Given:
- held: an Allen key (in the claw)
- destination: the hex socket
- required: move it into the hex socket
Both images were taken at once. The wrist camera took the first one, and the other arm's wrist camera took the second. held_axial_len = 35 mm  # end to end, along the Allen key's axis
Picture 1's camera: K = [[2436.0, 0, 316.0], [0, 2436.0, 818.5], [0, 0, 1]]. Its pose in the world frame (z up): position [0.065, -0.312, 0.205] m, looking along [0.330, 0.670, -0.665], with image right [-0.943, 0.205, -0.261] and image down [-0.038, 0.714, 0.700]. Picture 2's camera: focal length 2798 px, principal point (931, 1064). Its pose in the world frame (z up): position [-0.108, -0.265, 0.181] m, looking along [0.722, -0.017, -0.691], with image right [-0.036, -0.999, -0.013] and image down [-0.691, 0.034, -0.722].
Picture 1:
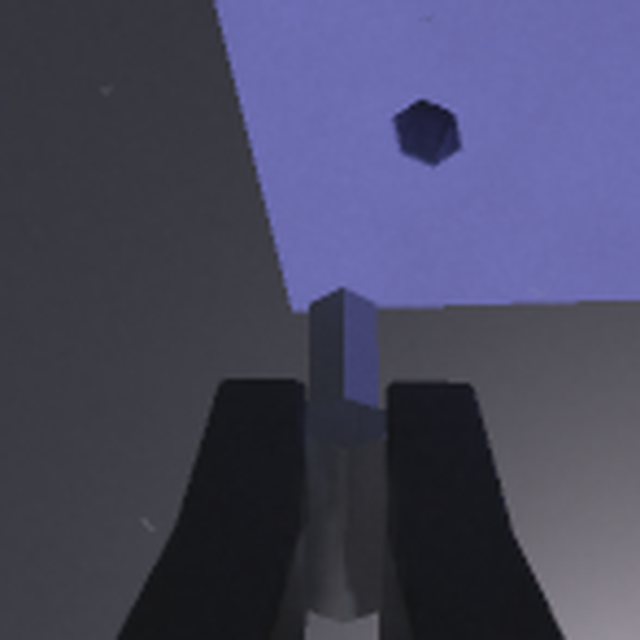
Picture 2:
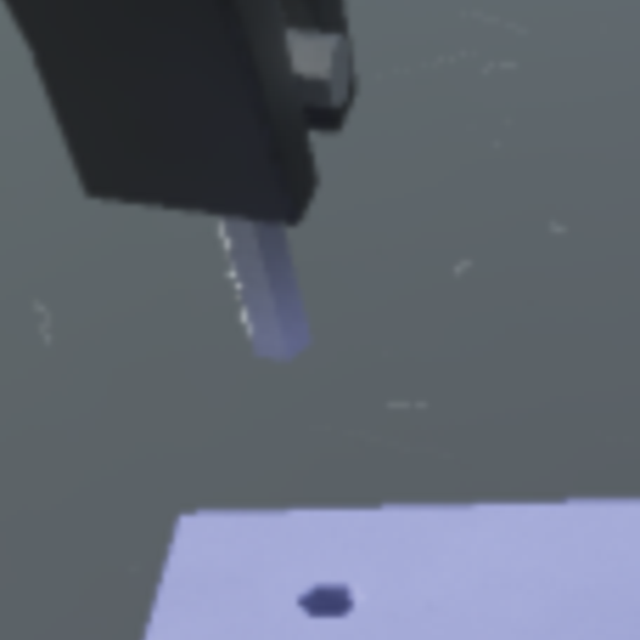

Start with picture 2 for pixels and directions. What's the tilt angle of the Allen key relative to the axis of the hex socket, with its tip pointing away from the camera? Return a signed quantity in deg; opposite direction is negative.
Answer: 15

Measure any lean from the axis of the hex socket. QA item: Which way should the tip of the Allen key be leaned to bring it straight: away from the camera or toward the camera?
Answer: The tip should be leaned 15° toward the camera.

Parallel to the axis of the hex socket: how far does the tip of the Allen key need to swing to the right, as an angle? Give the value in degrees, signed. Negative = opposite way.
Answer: -2

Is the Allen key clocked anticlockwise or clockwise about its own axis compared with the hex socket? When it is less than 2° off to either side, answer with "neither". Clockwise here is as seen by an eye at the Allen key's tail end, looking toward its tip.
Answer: Clockwise

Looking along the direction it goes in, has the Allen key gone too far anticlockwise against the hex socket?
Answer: No

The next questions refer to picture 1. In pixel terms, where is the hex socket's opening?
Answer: (426, 132)

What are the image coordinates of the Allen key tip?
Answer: (342, 318)

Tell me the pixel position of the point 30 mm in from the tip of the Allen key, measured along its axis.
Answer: (343, 544)

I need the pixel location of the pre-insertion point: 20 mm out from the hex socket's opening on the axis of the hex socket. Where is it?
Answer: (369, 259)

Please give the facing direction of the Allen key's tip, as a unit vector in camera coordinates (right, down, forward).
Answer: [0.01, -0.67, 0.74]

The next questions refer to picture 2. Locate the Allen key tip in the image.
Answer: (281, 340)

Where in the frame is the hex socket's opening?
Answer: (330, 599)

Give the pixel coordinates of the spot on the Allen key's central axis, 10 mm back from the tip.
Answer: (260, 258)

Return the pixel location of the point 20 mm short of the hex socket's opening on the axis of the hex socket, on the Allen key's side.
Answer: (295, 421)

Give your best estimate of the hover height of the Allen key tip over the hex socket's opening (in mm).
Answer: 28.4 mm

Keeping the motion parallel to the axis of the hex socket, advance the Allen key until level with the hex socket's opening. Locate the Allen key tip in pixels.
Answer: (330, 599)

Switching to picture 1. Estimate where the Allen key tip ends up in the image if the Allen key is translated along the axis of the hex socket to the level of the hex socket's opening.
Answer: (426, 132)
